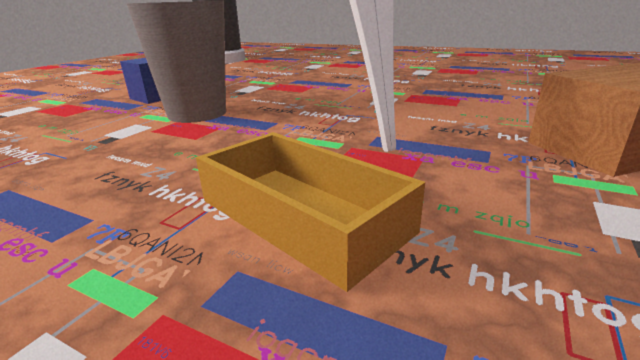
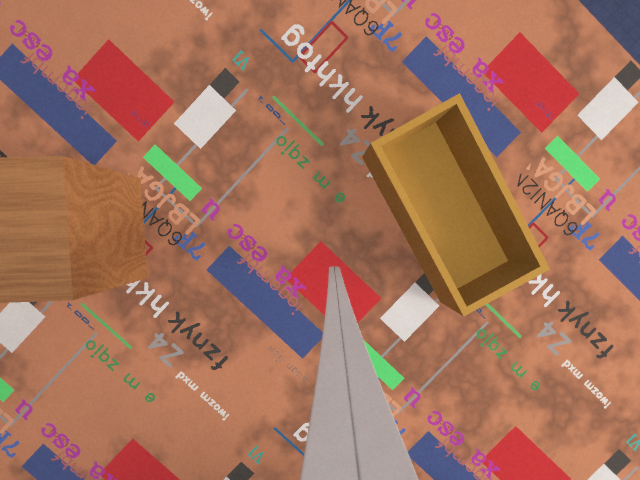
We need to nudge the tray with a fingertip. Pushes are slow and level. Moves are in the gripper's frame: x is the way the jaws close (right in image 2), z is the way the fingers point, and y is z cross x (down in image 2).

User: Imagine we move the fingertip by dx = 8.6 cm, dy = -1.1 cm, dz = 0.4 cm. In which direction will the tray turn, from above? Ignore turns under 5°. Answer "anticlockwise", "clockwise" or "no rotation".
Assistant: anticlockwise
